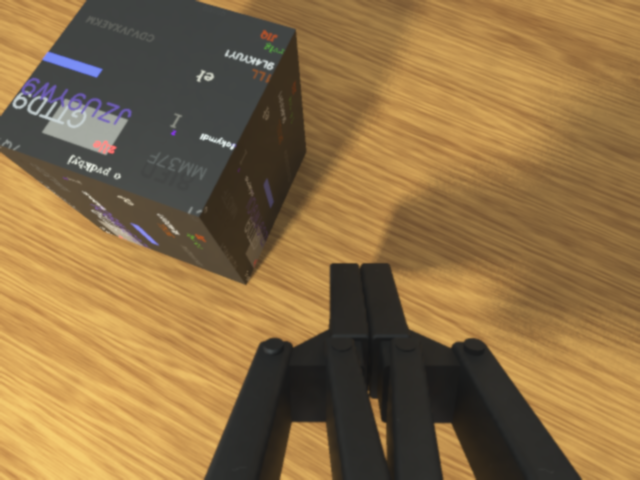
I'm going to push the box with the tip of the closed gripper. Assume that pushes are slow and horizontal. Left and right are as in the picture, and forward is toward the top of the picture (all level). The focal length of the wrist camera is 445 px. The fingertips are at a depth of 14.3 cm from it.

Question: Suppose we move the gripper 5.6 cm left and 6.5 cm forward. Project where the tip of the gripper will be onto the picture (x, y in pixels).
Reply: (203, 120)

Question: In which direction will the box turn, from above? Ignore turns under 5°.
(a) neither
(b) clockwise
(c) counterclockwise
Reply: c

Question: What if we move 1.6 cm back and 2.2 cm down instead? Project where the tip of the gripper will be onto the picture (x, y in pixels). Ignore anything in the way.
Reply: (356, 348)

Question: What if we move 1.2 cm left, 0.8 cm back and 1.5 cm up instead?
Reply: (320, 302)

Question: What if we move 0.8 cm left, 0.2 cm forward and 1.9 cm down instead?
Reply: (334, 297)
